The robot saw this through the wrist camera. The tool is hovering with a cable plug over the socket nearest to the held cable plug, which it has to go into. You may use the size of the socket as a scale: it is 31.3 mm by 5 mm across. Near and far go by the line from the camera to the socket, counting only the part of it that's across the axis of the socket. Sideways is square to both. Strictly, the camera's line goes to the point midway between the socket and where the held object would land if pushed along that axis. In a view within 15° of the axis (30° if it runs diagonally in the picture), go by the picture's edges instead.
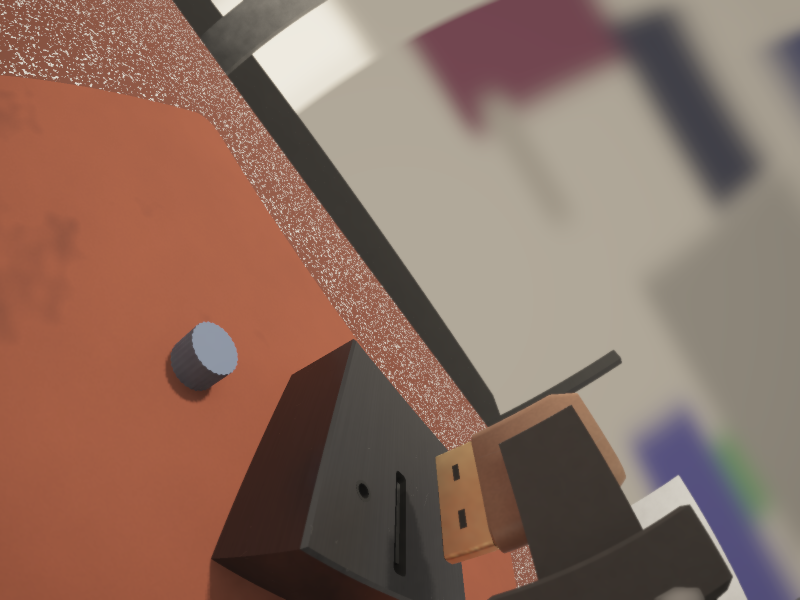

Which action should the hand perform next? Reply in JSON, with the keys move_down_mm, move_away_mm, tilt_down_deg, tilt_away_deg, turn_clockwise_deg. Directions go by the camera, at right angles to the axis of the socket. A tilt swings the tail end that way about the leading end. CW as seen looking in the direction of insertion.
{"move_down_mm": -0.1, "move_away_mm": 0.0, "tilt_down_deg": 0, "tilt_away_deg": 0, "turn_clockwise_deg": 0}
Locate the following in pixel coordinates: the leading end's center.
(443, 506)
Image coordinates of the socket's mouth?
(400, 519)
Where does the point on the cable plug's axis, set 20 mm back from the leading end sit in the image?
(522, 473)
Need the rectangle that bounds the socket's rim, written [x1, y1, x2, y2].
[393, 468, 406, 578]
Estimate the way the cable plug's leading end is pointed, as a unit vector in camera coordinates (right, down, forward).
[-0.84, 0.50, 0.22]
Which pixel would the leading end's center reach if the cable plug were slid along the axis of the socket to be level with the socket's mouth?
(400, 520)
